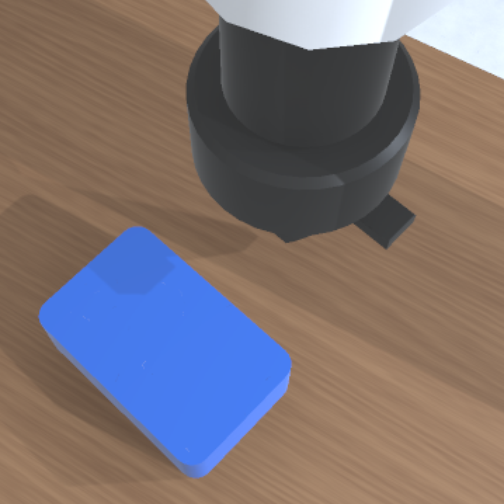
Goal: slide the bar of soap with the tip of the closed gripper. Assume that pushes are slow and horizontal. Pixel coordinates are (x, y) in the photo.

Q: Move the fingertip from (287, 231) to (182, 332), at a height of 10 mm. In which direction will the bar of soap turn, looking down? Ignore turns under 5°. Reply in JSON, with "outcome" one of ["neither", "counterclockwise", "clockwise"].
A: {"outcome": "neither"}
